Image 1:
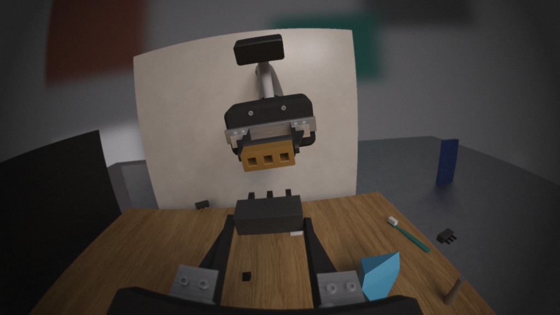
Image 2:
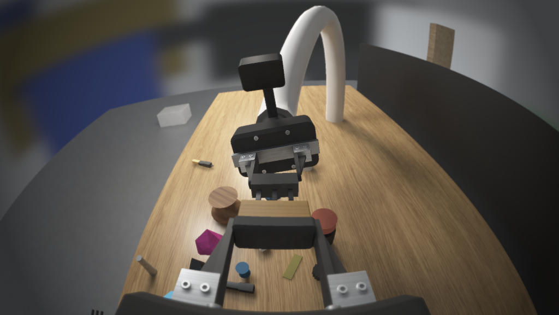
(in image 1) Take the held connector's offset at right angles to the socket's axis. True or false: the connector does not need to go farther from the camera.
True

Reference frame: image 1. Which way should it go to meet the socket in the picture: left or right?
Left

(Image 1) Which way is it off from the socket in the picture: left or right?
Right

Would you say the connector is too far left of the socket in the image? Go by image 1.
No

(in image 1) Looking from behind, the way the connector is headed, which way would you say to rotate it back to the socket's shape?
Counterclockwise.

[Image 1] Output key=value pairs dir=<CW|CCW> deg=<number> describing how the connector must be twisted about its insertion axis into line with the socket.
dir=CCW deg=3

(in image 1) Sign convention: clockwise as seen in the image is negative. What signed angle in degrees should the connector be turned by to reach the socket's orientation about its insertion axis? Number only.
3

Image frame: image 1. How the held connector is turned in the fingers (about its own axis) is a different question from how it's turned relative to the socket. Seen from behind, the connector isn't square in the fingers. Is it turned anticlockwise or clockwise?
anticlockwise
